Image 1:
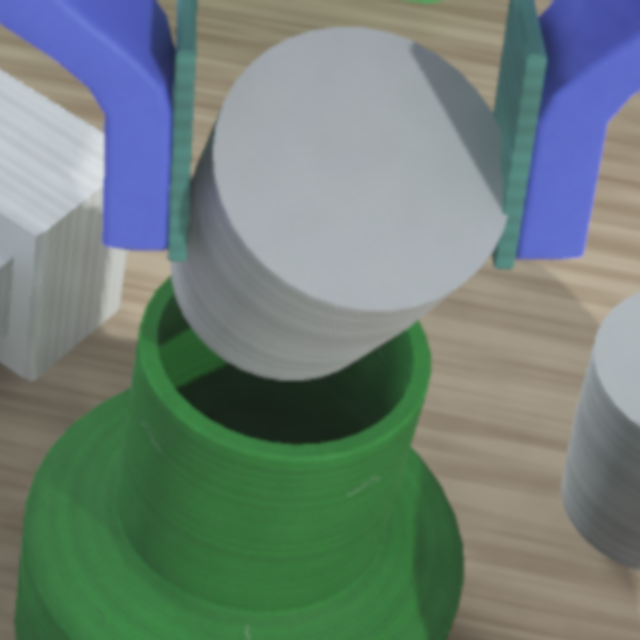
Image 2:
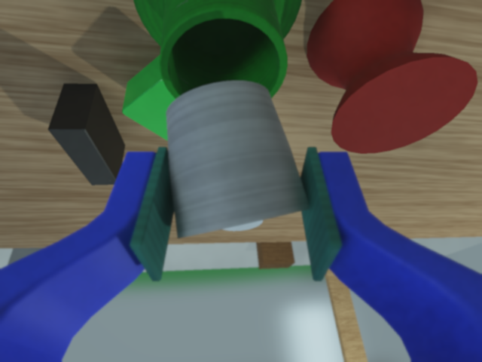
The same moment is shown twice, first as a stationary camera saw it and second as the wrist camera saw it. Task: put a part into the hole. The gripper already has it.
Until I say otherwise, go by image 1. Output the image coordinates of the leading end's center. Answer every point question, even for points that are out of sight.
(282, 271)
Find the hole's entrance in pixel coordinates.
(284, 346)
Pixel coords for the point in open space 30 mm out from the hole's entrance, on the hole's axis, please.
(325, 164)
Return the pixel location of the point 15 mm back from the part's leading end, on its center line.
(321, 221)
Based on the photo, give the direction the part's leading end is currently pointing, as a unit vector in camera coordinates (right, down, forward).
[-0.11, 0.26, 0.96]
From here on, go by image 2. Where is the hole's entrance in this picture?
(224, 74)
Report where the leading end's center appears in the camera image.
(218, 108)
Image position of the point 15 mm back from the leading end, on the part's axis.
(231, 164)
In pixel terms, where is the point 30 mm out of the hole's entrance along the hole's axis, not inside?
(231, 163)
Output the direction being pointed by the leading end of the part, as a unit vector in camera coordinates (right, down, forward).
[-0.22, -0.97, 0.14]
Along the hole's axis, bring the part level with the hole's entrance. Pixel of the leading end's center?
(217, 74)
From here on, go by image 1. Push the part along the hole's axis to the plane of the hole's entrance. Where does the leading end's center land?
(267, 345)
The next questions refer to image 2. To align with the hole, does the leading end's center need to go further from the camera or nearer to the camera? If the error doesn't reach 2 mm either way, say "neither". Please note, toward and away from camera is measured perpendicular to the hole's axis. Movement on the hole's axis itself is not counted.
neither
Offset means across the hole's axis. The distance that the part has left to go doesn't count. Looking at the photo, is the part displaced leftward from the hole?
Yes
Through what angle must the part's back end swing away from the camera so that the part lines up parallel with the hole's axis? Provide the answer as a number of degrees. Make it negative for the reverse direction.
-21
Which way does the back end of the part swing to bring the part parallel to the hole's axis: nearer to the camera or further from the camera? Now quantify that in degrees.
21 degrees nearer
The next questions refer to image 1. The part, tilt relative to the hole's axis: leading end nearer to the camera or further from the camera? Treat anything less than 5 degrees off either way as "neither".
further
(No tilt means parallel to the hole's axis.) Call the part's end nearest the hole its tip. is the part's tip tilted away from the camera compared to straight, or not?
yes
